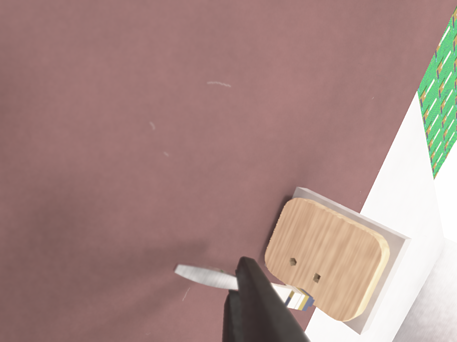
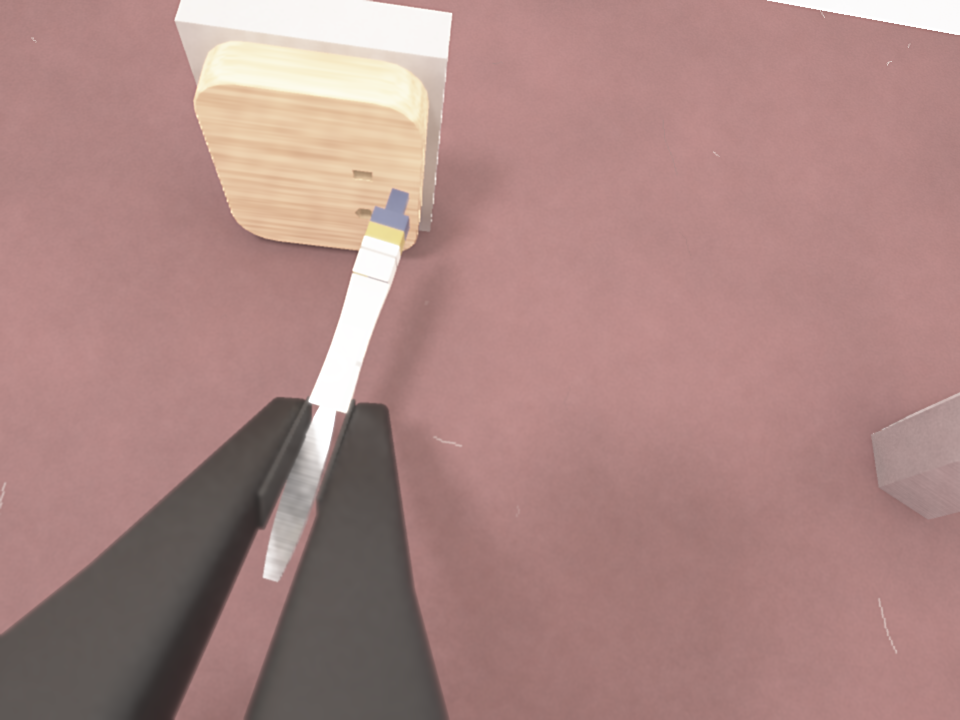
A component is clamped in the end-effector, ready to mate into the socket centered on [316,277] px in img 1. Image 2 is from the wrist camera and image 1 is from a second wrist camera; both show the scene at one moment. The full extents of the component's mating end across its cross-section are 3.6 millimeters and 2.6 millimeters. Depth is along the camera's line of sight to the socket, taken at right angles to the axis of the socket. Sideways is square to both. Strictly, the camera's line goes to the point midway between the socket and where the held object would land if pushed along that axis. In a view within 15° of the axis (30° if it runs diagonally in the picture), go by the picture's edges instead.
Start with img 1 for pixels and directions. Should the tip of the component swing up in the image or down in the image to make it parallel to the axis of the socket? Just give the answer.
up
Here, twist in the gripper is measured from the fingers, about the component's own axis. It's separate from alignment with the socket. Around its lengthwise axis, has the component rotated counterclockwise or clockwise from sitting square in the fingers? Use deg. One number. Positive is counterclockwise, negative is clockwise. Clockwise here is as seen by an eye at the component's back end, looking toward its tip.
-1
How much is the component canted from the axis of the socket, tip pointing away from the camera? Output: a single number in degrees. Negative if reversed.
0
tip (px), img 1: (311, 301)
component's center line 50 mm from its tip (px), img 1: (235, 282)
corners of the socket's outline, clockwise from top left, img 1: (315, 272), (320, 276), (317, 283), (312, 279)
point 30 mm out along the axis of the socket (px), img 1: (282, 286)
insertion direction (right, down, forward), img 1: [0.66, 0.13, 0.74]
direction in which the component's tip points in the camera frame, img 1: [0.71, 0.38, 0.59]
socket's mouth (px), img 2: (362, 175)
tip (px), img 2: (400, 192)
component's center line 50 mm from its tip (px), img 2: (320, 431)
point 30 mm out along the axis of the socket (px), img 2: (341, 302)
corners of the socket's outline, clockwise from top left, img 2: (352, 169), (372, 172), (372, 181), (353, 178)
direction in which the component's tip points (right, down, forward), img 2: [0.28, -0.94, 0.19]
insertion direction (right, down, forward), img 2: [0.07, -0.92, 0.39]
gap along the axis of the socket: 6.3 mm
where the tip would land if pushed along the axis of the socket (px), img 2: (404, 167)
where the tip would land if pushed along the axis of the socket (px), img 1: (317, 299)
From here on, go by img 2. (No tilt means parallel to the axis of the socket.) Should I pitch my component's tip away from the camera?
Yes.
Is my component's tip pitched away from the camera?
No.
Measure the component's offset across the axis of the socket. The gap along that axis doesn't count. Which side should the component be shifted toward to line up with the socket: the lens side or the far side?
the far side
